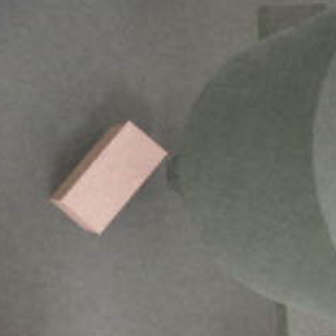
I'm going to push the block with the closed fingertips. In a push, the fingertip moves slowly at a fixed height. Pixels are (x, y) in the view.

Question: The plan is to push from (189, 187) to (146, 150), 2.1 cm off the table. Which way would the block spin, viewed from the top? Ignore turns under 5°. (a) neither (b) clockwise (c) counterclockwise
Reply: c
